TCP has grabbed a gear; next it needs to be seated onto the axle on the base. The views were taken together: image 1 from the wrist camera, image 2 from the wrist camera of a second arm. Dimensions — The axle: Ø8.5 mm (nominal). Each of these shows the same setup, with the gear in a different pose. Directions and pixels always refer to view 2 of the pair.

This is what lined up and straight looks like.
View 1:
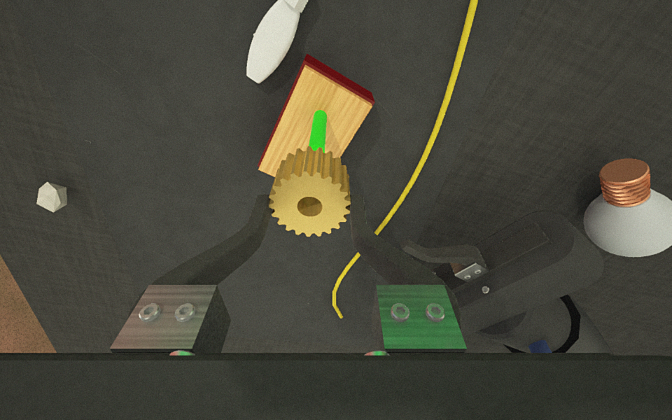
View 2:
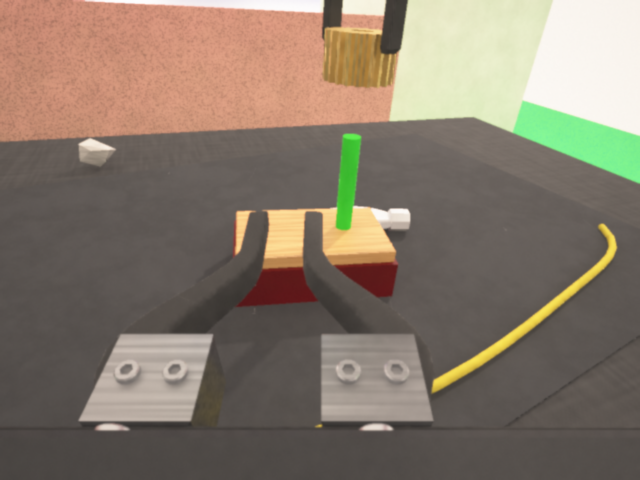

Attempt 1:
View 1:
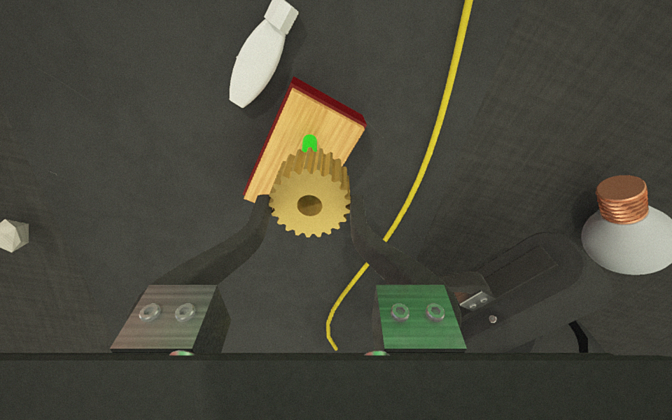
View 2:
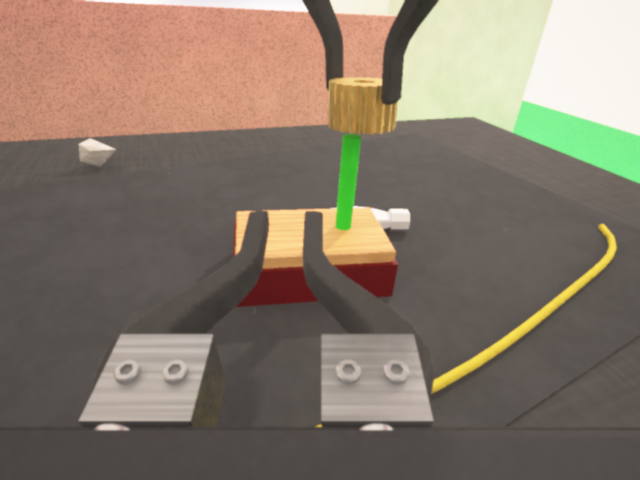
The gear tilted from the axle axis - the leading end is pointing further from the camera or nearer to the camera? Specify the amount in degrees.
3° nearer
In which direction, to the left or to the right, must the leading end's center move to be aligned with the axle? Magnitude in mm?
3.9 mm left
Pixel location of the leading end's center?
x=361, y=126
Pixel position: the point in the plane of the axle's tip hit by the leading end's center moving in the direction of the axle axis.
x=360, y=137
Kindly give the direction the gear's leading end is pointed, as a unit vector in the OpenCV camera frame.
[-0.01, 0.88, 0.47]

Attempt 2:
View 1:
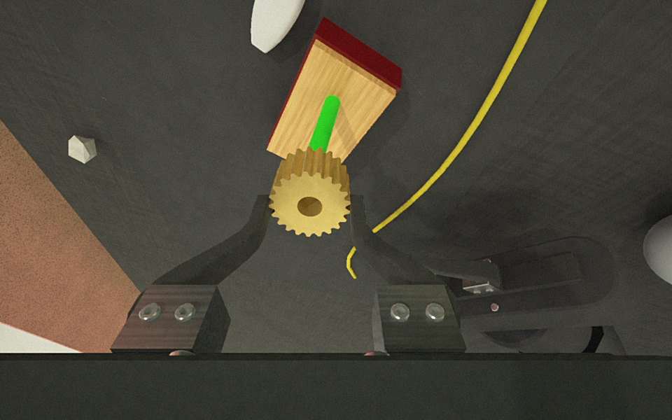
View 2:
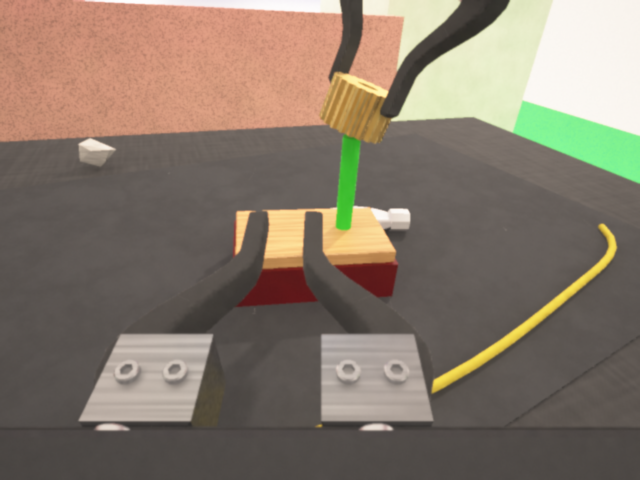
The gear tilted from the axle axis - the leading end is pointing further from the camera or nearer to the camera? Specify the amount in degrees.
3° nearer
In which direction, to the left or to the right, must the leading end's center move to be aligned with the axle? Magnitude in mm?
1.2 mm right
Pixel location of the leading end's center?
x=350, y=128
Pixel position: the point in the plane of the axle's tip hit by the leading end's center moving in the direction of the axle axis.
x=349, y=138
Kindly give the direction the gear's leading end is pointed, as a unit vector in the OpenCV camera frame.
[-0.35, 0.81, 0.47]

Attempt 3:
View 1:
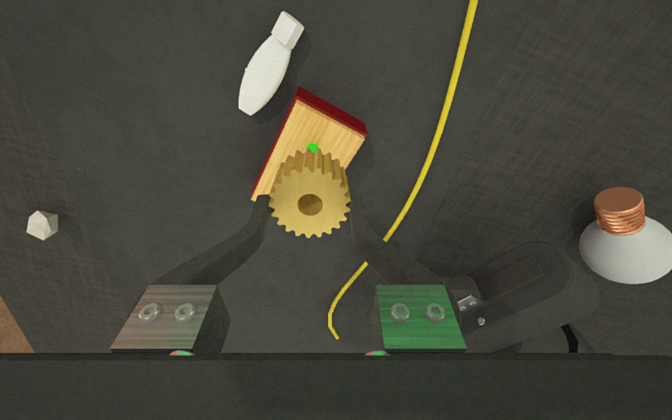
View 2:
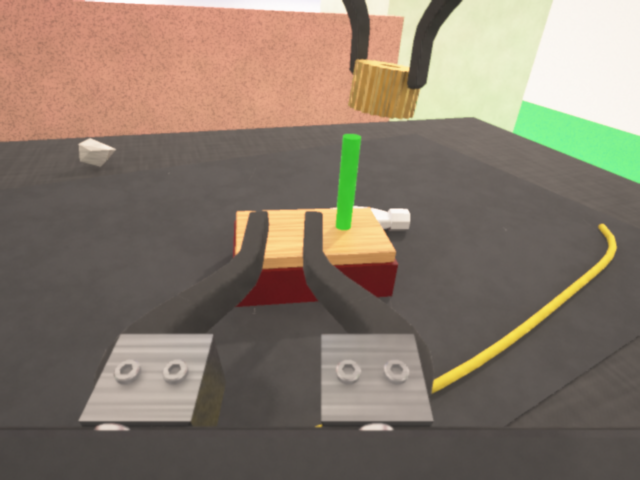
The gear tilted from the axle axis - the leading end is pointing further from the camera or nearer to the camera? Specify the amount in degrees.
3° nearer
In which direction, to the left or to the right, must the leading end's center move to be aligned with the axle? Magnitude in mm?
11.7 mm left
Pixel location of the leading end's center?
x=380, y=110
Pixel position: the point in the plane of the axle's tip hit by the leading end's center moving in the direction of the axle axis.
x=377, y=134
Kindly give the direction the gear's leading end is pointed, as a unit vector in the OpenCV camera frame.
[-0.15, 0.87, 0.48]

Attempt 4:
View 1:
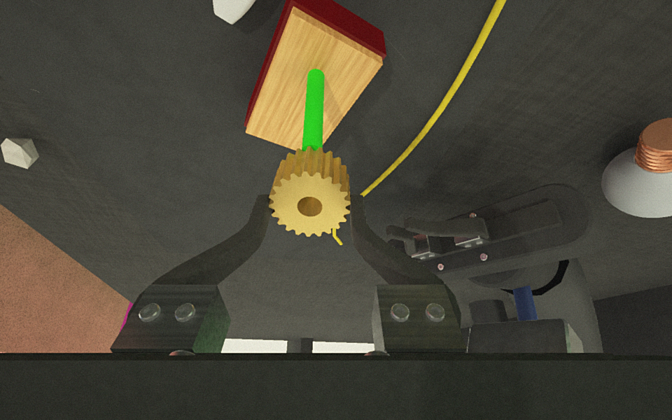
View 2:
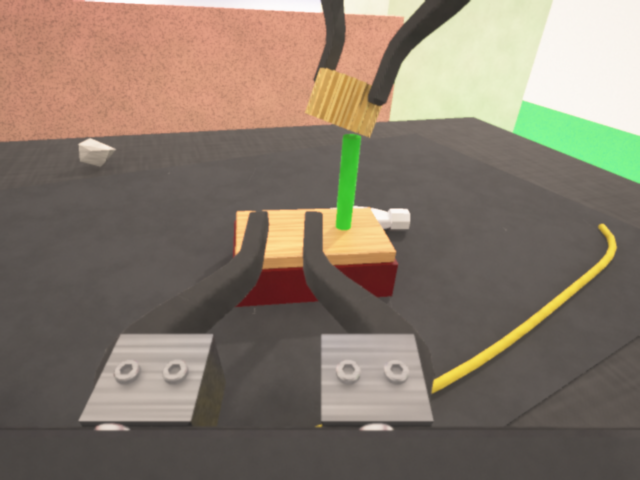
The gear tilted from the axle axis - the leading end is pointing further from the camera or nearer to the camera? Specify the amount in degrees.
15° nearer
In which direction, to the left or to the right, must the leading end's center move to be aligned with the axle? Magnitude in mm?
7.0 mm right
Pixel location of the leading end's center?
x=337, y=125
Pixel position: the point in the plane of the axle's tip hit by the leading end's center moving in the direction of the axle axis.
x=336, y=139
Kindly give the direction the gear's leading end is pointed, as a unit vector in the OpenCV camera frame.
[-0.34, 0.90, 0.27]

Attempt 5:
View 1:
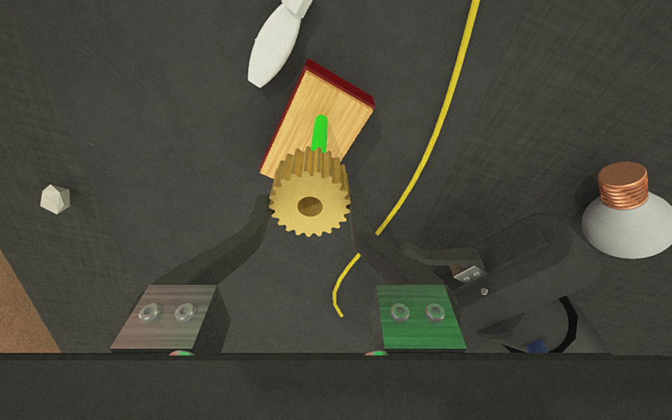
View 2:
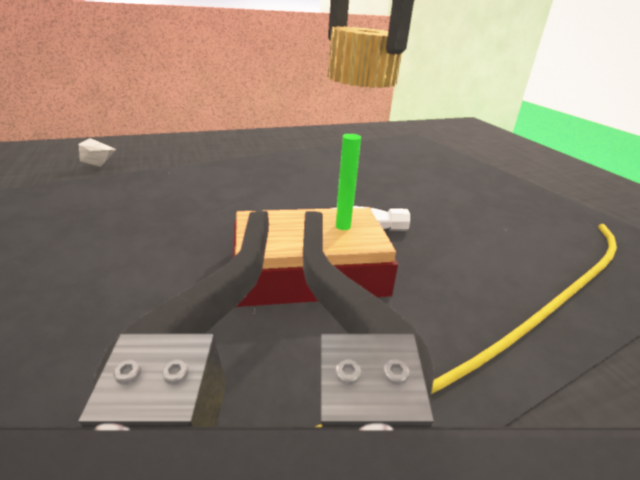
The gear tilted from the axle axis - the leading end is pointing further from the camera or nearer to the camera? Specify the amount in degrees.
1° further
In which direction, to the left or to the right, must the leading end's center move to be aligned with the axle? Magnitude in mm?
1.9 mm left
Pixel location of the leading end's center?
x=362, y=80
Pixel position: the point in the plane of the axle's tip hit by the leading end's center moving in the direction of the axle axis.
x=356, y=134
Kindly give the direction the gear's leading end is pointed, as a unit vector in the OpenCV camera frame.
[-0.08, 0.85, 0.53]
